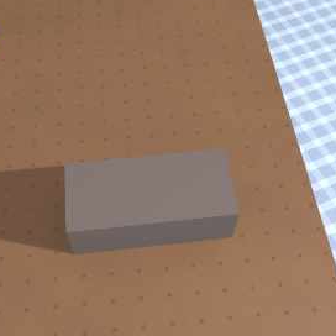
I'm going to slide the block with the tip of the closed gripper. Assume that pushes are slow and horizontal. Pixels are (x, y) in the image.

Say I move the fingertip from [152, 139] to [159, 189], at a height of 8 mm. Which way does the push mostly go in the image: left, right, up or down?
down

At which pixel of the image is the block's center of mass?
[150, 201]

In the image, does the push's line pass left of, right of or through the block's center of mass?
Right of it

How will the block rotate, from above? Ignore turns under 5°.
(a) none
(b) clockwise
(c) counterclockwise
b
